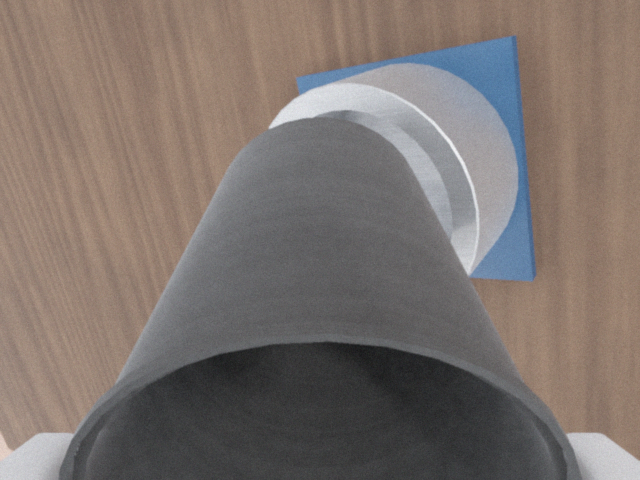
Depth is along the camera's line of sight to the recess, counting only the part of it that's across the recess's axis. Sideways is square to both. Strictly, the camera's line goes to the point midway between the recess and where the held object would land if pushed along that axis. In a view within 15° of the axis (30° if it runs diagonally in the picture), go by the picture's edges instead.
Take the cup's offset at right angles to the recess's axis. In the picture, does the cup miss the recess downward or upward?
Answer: It misses upward in the picture.
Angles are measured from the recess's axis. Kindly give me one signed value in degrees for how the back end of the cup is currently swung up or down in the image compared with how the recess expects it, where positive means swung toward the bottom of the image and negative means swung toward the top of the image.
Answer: +24°
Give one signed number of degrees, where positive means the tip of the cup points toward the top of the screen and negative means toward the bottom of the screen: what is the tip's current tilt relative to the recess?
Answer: 24
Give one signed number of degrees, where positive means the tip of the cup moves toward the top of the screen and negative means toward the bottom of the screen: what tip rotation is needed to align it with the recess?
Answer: -24
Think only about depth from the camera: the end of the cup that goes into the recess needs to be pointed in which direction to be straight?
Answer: Toward the camera
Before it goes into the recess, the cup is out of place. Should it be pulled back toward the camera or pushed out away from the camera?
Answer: Pushed out
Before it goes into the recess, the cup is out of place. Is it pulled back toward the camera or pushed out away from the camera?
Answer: Pulled back
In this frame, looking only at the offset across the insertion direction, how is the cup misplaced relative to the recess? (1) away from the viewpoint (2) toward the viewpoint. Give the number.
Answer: 2
